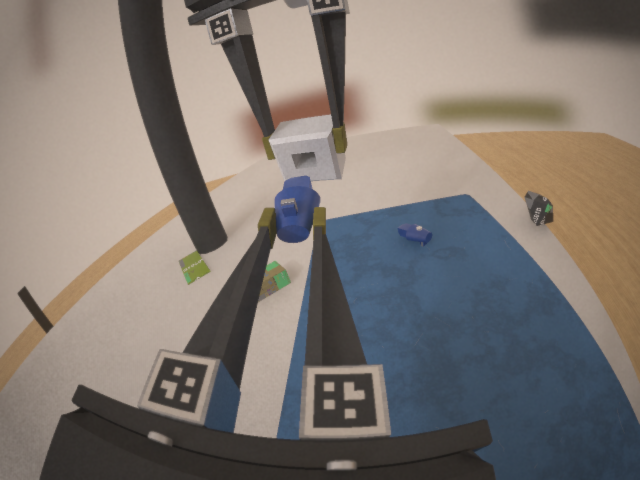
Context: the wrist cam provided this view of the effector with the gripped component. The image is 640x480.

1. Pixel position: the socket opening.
(304, 160)
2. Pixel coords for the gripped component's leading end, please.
(299, 181)
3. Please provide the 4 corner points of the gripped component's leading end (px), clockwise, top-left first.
(291, 177), (306, 175), (308, 184), (293, 186)
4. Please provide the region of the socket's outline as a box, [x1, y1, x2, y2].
[291, 151, 318, 169]
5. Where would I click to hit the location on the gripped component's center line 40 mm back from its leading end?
(293, 232)
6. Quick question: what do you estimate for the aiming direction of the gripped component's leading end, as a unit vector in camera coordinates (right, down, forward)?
[0.02, -0.72, 0.69]
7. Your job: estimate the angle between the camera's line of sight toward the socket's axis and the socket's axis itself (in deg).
36 degrees
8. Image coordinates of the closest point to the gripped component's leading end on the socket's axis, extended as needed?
(298, 176)
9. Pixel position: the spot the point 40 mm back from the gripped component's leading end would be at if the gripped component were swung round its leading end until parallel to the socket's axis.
(279, 236)
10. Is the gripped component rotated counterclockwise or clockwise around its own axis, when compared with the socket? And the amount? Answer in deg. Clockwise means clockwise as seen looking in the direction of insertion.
Clockwise, 2 degrees
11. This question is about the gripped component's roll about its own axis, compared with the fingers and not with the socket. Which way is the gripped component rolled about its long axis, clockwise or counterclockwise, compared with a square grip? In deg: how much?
Counterclockwise, 9 degrees
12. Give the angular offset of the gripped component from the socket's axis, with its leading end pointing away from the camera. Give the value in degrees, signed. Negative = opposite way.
7
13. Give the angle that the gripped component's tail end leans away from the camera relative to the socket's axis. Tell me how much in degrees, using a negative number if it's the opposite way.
-7
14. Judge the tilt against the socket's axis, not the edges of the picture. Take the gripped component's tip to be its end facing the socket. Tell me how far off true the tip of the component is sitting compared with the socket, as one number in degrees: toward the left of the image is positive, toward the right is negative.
7°
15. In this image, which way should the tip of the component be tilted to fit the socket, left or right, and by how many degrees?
Right, 7 degrees
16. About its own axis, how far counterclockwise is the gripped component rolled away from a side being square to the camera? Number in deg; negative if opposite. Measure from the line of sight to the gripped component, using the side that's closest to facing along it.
19
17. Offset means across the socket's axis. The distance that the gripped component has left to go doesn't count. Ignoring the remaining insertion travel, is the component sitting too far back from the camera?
Yes.
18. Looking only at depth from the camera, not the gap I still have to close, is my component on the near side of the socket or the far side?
It's on the far side.
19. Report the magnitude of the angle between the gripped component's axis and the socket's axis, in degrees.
10 degrees
